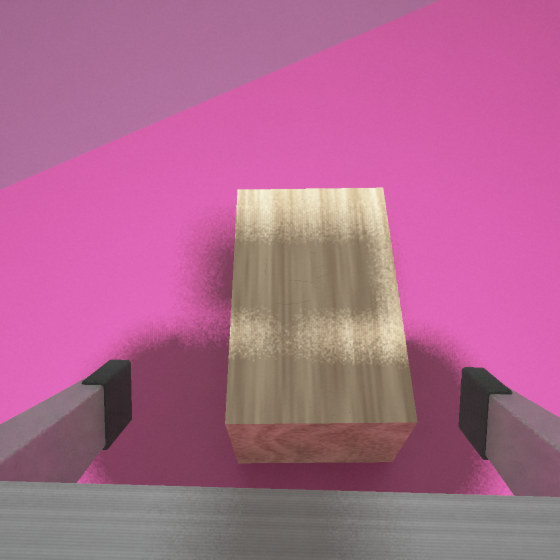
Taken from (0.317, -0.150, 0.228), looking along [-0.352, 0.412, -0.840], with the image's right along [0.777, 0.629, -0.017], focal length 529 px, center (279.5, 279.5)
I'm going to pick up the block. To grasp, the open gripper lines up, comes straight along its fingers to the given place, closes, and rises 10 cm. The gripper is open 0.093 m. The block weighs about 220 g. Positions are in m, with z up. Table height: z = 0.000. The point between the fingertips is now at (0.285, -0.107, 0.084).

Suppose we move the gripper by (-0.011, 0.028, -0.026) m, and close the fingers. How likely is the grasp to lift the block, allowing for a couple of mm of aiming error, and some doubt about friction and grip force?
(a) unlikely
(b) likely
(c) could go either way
a

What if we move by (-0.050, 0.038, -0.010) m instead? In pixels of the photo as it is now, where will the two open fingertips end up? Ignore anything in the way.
(123, 240) and (379, 243)

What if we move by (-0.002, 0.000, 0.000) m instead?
(126, 385) and (451, 392)
